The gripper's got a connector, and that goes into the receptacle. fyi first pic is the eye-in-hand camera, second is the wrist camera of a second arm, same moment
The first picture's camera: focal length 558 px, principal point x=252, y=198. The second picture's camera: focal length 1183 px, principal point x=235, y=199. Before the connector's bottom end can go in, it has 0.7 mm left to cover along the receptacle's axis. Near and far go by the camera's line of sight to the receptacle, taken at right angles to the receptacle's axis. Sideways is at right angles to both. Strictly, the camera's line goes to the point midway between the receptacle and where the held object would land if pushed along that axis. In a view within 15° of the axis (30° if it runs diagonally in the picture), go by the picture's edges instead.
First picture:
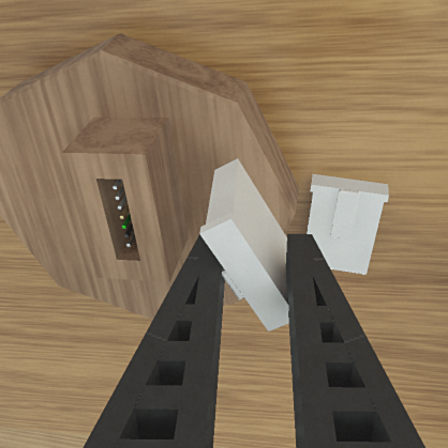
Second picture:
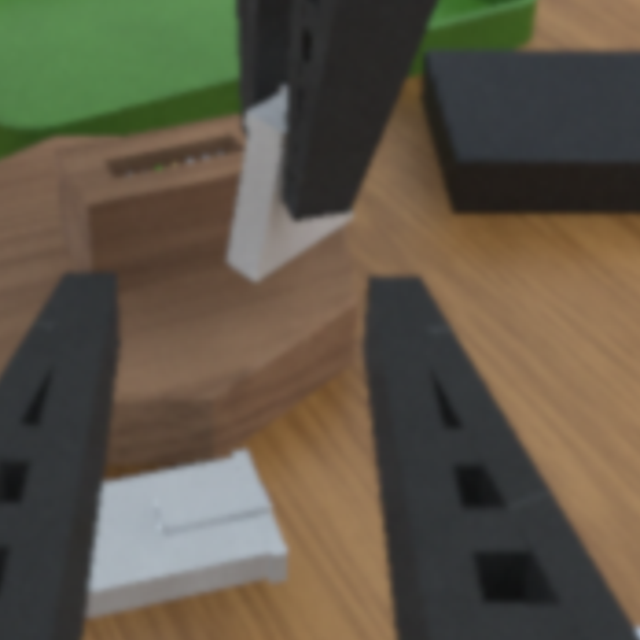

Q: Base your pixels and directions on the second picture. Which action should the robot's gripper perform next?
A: Tilt the connector's tail end 8° left and 6° farther from the camera, pivoting on its leading end. Twist it 26° clockwise, as seen from its tail end. Move the connector 16 mm left and 25 mm farther from the camera. Then slide it straight in.
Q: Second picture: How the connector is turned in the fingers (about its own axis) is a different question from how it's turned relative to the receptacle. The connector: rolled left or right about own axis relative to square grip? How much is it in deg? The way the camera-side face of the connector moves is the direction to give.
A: Right, 29°
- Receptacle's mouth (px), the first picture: x=119, y=221
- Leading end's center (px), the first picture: x=252, y=205
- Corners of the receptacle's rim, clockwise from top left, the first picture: x=95, y=178, x=122, y=179, x=140, y=260, x=116, y=259
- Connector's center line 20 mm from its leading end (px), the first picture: x=251, y=264
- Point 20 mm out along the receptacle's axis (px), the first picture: x=80, y=285
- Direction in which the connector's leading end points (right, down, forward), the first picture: [0.01, -0.48, 0.88]
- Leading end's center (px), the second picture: x=291, y=241
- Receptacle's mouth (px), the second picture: x=174, y=155
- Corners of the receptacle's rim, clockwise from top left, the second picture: x=102, y=160, x=231, y=134, x=246, y=150, x=114, y=178
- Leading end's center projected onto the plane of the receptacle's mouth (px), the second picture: x=291, y=245
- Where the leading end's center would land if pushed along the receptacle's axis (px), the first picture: x=253, y=203
